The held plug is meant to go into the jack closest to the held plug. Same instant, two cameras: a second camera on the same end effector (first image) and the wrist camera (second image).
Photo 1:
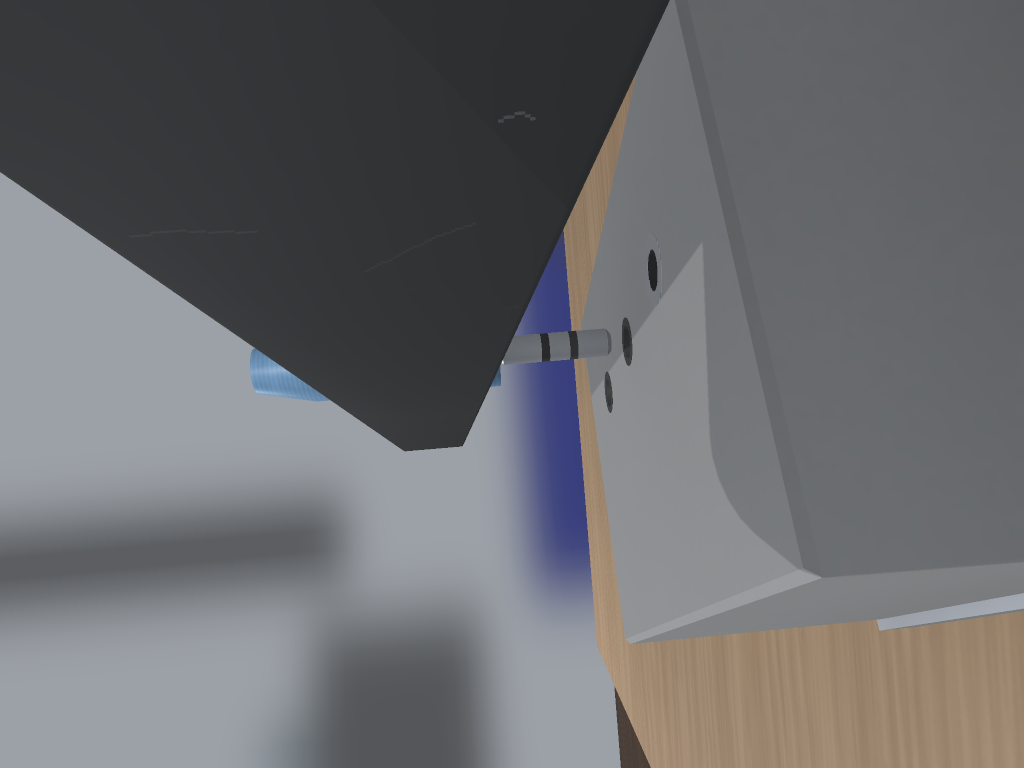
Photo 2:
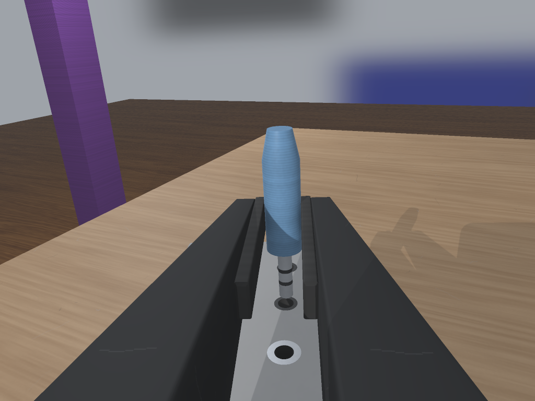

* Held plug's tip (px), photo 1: (609, 342)
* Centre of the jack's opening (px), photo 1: (627, 341)
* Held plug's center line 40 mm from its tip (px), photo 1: (286, 368)
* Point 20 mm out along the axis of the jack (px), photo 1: (466, 354)
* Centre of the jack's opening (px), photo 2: (285, 303)
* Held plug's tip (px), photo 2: (286, 295)
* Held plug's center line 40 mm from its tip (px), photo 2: (280, 144)
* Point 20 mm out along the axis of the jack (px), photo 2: (283, 234)
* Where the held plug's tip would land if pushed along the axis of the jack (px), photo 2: (286, 302)
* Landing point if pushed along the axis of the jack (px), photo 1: (626, 340)
